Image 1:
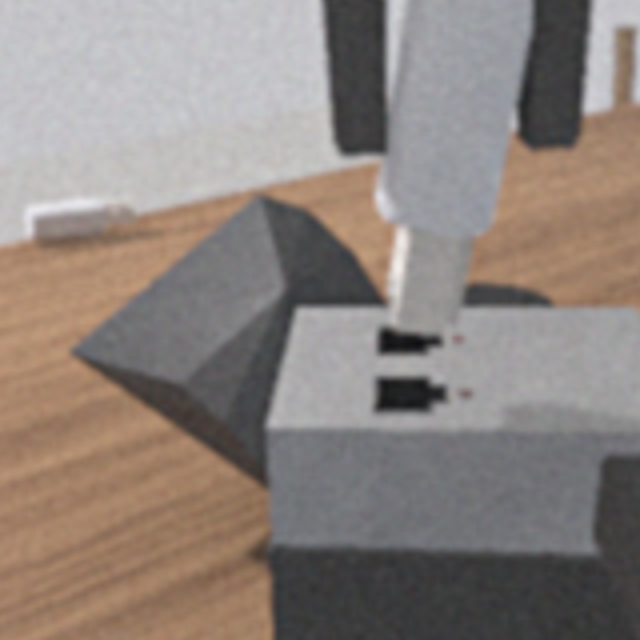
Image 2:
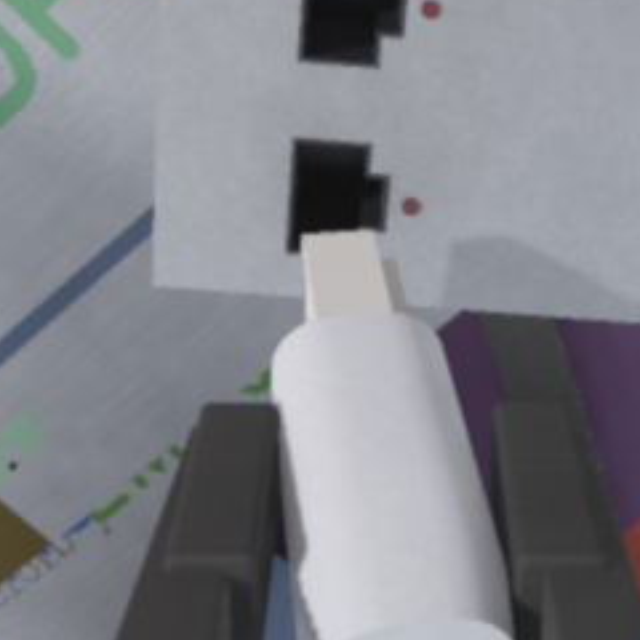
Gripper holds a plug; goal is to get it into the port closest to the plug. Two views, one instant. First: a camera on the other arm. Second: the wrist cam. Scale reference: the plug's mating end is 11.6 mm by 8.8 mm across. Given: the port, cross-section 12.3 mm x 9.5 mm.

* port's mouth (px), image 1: (403, 393)
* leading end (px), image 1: (414, 313)
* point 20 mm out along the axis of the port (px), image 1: (401, 258)
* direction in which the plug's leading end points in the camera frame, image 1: [-0.09, 0.91, 0.41]
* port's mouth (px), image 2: (328, 199)
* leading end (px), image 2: (337, 281)
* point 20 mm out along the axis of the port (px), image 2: (318, 287)
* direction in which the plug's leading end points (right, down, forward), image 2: [-0.14, -0.49, 0.86]
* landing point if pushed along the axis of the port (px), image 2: (342, 225)
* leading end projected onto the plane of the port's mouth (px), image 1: (415, 402)
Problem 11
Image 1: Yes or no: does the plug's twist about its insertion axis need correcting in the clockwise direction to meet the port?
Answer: Yes
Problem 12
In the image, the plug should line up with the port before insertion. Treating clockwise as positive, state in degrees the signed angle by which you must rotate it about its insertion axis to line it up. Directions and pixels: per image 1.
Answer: +5°
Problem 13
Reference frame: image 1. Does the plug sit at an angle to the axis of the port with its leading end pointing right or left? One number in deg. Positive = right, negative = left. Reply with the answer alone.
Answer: -9
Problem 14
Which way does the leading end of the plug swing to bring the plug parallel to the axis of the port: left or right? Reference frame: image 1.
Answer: right
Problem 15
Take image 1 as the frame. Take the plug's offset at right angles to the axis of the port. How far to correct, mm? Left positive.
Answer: 1.7 mm
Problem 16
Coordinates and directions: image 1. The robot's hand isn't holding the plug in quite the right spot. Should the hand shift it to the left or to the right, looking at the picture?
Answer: It should shift it to the left.
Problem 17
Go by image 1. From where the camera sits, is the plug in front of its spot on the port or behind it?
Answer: in front
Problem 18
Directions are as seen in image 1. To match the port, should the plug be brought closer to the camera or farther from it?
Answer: Farther
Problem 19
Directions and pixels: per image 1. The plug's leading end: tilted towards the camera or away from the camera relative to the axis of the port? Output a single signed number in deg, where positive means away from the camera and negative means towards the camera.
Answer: 8
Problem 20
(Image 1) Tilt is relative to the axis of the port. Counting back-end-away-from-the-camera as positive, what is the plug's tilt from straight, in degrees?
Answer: -8 degrees
